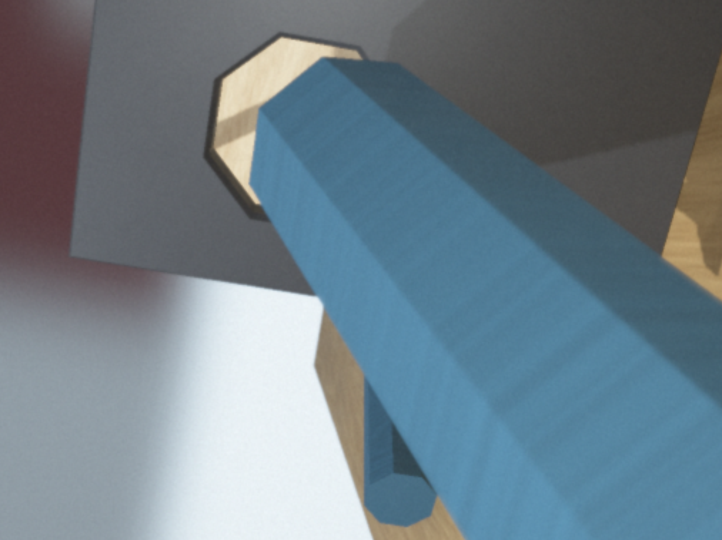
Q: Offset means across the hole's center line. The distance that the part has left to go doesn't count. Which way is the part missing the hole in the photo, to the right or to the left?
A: It's missing it to the right.

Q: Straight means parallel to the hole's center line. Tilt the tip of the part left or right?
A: Right

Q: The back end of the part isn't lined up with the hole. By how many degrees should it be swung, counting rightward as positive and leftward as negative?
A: -16°

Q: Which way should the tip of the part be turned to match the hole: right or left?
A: Right

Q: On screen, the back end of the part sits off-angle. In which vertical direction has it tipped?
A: Down

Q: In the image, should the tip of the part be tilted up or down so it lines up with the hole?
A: down

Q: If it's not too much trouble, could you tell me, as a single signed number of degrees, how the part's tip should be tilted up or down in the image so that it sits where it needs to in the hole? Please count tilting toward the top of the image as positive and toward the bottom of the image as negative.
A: -8°
